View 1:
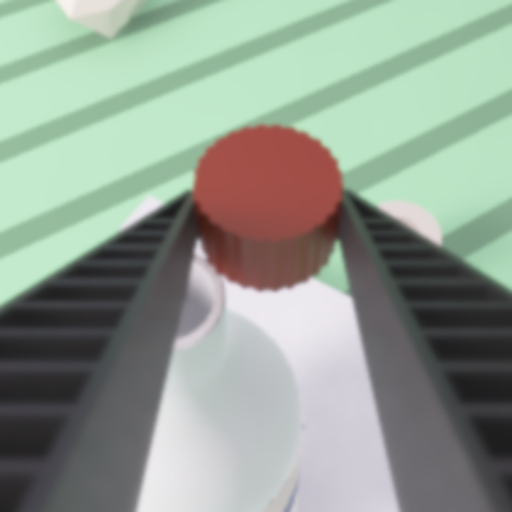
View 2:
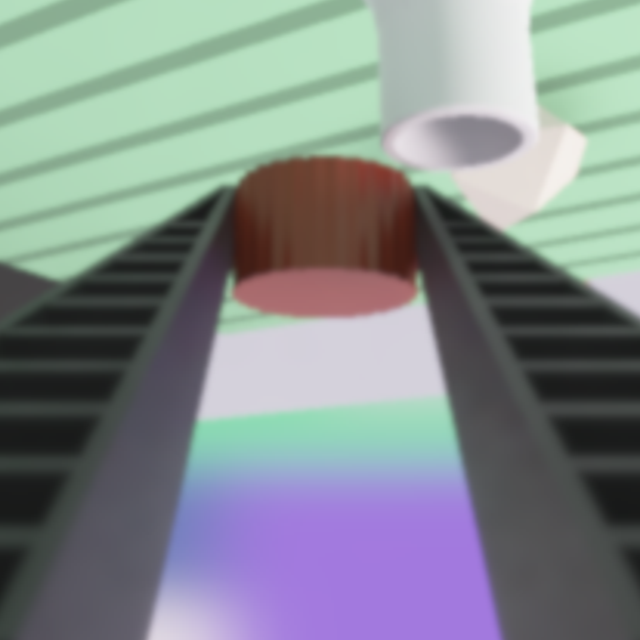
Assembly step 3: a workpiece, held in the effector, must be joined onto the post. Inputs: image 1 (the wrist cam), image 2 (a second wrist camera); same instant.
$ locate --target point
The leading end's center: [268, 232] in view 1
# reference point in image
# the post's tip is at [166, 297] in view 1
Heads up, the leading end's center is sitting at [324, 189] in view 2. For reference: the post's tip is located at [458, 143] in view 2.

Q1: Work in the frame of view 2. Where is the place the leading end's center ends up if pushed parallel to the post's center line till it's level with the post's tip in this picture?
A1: [324, 179]

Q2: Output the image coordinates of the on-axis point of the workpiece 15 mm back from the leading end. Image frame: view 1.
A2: [268, 186]

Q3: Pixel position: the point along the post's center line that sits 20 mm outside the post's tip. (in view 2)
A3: [467, 273]

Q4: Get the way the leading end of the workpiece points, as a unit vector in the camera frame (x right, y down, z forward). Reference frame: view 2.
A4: [0.00, -0.91, 0.42]

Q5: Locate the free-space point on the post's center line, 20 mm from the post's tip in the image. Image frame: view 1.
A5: [155, 238]

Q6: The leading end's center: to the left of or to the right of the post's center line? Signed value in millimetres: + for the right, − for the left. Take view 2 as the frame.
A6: -20.9

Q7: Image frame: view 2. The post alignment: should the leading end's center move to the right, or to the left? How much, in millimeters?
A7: Right, 20.9 mm

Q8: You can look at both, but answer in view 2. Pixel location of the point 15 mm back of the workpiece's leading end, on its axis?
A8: [324, 280]

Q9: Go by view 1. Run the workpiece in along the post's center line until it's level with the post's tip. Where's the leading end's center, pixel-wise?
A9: [268, 237]

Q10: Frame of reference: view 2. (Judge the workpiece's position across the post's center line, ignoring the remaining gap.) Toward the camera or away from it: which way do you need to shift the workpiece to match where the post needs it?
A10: Toward

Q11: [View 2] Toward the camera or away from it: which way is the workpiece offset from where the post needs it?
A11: Away
